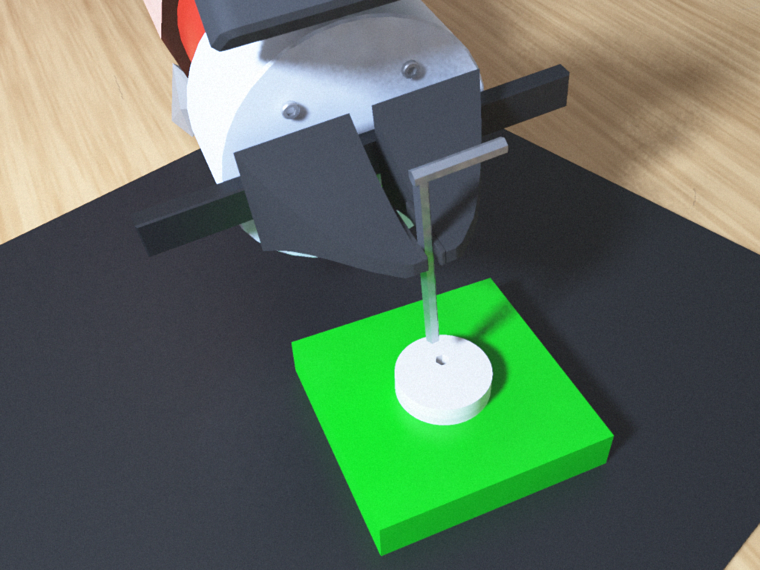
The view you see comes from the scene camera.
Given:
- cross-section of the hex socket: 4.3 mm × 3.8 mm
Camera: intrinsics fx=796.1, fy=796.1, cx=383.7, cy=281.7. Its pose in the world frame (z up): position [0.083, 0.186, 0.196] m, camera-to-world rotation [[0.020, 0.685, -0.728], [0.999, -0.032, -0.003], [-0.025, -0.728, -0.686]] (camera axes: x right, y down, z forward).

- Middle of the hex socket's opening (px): (442, 359)
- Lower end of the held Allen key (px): (432, 338)
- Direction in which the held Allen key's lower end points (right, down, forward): [0.09, 0.65, 0.75]
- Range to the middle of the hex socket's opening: 23.3 cm
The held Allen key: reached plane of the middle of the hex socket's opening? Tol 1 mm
No
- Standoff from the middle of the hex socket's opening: 10 mm
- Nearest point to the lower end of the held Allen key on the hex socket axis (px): (443, 335)
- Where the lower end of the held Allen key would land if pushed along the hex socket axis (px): (432, 362)
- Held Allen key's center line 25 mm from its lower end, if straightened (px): (434, 273)
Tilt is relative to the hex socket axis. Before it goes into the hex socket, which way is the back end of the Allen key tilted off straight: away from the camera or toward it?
The back end is tilted 6.0° toward the camera.
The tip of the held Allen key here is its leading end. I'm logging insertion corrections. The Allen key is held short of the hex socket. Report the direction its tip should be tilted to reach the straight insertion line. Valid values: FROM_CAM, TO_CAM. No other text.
TO_CAM
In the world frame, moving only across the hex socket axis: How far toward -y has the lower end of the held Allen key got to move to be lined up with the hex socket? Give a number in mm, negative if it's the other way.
-3
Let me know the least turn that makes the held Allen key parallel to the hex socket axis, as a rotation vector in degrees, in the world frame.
[-4, -6, 0]
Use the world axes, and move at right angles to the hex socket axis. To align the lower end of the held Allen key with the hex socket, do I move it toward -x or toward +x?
-x
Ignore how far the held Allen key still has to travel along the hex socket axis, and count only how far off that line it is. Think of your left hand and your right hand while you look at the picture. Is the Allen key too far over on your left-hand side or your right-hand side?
It's too far over on the left-hand side.
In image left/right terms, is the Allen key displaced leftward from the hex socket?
Yes
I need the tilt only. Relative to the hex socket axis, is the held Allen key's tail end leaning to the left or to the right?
Left
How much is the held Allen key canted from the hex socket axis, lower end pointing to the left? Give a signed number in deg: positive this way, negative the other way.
-3.5
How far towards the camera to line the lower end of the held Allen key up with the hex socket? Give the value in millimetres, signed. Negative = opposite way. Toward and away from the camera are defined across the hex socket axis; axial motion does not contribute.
-1
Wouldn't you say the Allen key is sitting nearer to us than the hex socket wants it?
Yes
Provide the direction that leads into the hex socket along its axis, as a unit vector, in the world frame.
[0.00, 0.00, -1.00]
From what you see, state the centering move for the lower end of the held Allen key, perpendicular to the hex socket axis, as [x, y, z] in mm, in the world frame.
[-1.0, 3.0, 0.0]
